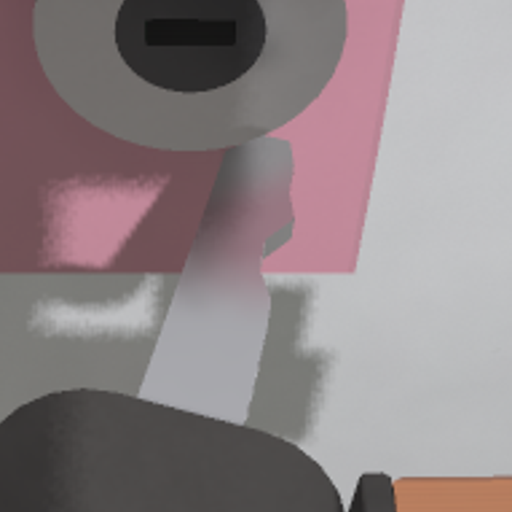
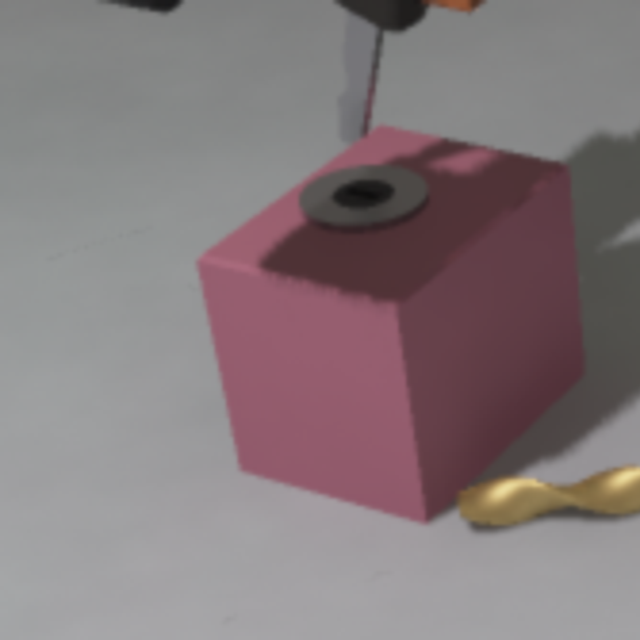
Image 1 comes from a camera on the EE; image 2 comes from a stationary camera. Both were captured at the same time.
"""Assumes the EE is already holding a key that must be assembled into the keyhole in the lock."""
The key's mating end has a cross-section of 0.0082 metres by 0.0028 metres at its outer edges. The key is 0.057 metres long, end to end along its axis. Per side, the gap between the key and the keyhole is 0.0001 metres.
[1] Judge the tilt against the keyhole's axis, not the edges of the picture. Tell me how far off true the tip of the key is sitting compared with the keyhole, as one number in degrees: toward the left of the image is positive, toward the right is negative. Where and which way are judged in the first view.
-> -17°
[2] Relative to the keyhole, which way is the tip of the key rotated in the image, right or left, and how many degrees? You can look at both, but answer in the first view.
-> Right, 17 degrees
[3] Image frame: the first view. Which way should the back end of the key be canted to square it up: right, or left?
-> It should be canted right.
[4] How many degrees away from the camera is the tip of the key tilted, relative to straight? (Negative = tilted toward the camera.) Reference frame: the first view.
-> -2°
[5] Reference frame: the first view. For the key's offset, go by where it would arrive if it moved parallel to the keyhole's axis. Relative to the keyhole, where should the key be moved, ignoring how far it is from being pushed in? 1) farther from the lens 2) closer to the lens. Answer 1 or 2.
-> 2
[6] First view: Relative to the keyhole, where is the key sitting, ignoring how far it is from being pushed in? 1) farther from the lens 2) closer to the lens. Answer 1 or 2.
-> 1
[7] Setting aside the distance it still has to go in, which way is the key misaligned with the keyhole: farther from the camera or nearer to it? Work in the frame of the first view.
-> Farther
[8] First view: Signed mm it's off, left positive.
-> -7 mm
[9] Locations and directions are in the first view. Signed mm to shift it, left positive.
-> 7 mm
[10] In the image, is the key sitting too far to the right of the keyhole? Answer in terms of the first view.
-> Yes
